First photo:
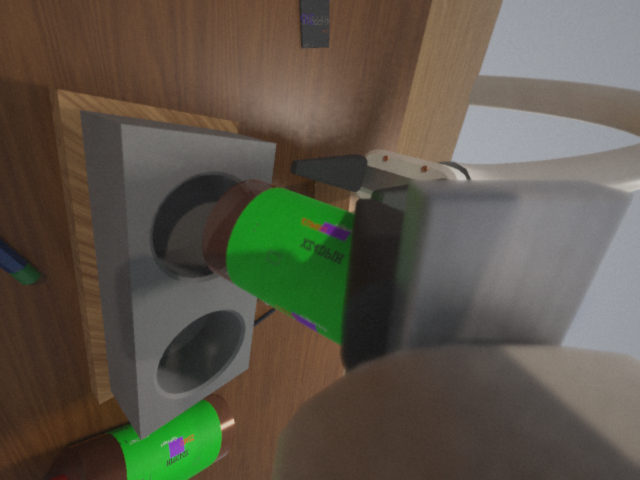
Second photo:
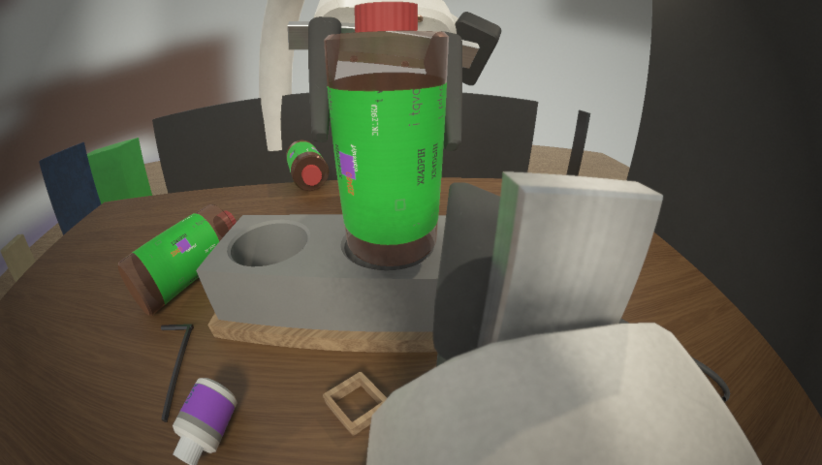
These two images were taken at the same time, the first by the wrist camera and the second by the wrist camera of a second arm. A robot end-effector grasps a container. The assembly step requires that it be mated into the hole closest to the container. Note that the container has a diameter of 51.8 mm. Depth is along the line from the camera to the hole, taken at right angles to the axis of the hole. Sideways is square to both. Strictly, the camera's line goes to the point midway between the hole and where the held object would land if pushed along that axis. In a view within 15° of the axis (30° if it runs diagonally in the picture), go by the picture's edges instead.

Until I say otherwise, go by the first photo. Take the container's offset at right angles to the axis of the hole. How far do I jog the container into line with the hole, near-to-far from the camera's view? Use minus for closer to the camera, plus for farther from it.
-7 mm
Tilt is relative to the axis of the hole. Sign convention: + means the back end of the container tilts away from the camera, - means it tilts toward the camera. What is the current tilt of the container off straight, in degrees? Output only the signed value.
+8
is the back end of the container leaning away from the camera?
yes
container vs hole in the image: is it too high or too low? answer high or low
high
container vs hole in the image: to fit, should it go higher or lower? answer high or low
low
